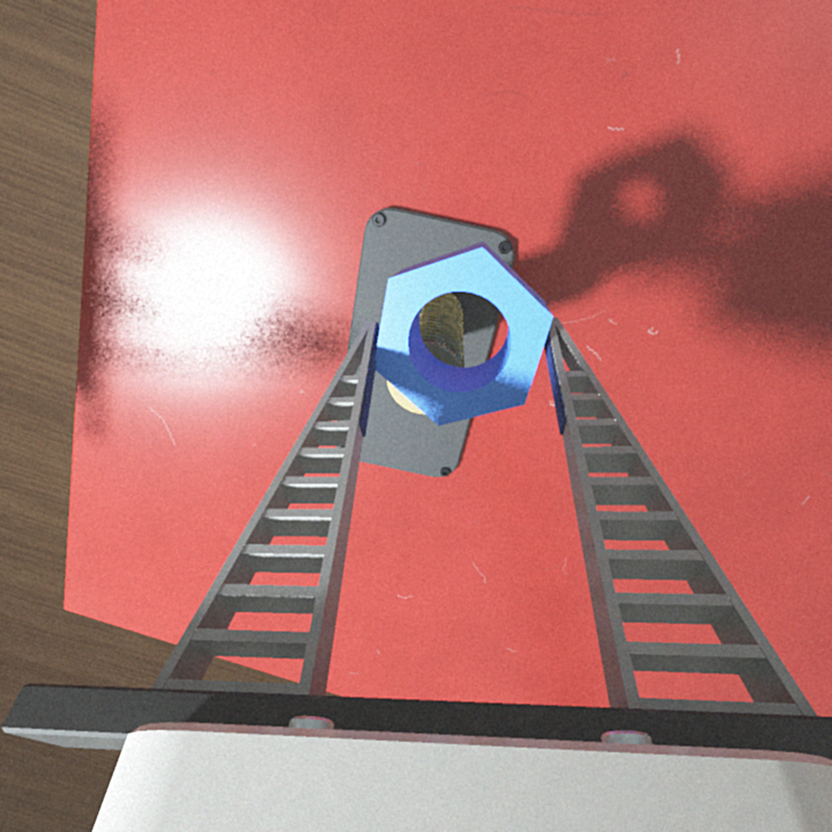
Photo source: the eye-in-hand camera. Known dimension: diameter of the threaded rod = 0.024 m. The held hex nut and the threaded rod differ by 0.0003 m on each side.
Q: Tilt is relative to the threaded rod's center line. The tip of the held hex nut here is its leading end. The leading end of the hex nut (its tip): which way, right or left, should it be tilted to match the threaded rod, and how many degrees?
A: Left, 4°
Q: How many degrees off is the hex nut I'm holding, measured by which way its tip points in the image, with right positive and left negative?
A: 4°
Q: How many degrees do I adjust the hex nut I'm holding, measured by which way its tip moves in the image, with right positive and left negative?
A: -4°
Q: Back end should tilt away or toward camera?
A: away
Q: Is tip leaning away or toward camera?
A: away
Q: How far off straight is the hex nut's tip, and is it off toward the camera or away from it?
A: 2°, away from the camera
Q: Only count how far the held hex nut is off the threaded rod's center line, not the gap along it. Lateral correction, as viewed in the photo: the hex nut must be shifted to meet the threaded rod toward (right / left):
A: Left
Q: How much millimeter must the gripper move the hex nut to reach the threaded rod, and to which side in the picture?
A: 9.5 mm to the left
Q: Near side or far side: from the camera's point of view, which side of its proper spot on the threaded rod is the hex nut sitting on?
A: Near side
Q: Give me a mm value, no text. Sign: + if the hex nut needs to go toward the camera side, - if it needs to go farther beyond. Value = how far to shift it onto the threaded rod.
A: -17.9
